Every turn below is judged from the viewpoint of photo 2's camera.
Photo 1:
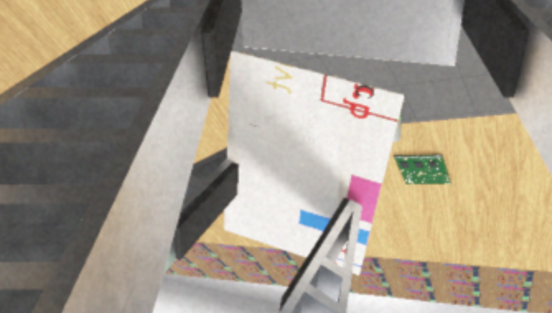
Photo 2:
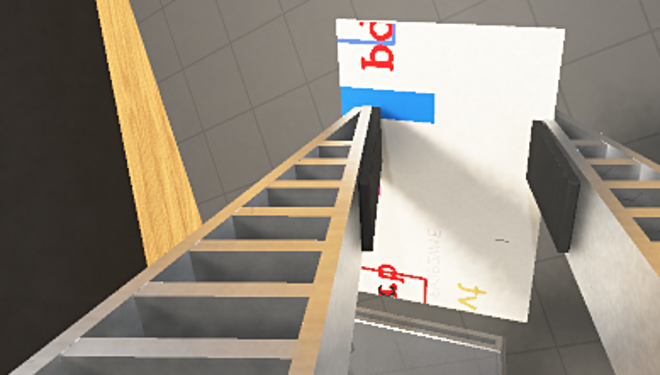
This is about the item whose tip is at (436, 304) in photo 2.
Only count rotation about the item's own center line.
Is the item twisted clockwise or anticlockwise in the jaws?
Clockwise
